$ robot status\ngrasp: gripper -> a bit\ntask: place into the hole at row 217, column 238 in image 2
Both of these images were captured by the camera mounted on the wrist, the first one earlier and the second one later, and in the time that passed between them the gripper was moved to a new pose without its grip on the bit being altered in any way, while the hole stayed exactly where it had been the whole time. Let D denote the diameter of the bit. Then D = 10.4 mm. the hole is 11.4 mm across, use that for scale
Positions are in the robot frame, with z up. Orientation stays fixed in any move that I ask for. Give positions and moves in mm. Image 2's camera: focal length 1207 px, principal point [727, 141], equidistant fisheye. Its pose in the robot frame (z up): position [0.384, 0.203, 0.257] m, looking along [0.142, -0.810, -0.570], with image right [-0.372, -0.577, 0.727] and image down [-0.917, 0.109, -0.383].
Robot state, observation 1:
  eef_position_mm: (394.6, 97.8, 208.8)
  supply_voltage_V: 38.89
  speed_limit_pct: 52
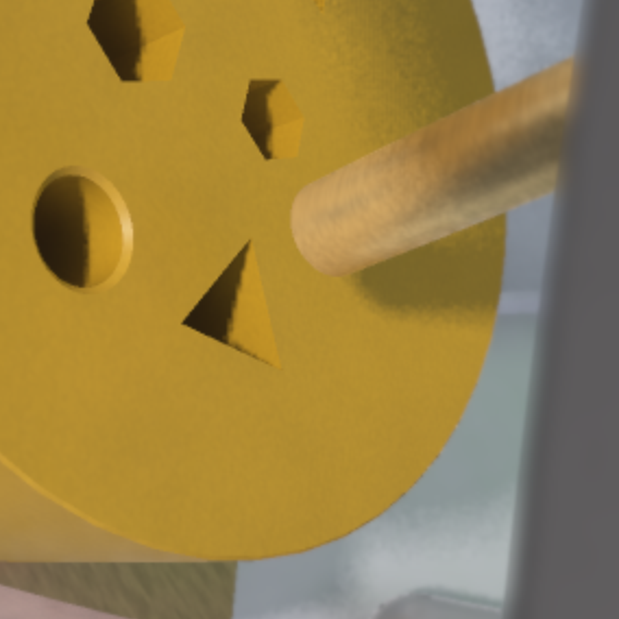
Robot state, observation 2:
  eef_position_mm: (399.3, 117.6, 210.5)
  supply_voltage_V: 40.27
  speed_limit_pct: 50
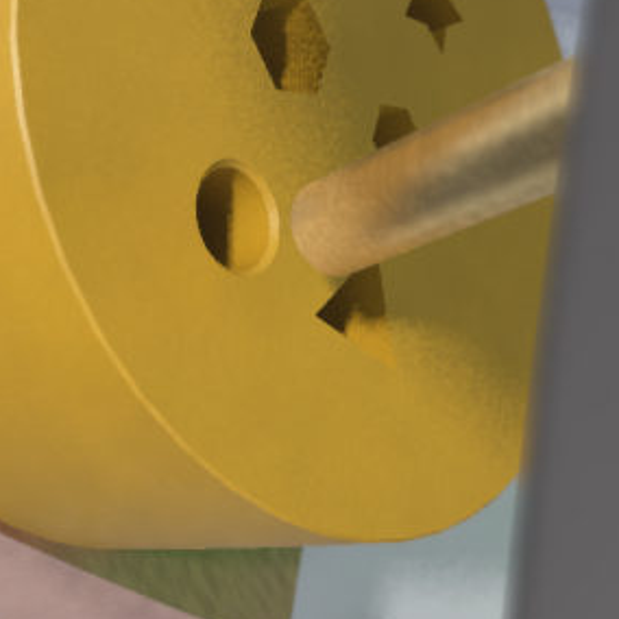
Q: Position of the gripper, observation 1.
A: (394.6, 97.8, 208.8)

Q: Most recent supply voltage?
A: 40.27 V

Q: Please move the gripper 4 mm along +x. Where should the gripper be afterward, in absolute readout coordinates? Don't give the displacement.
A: (403.3, 117.6, 210.5)
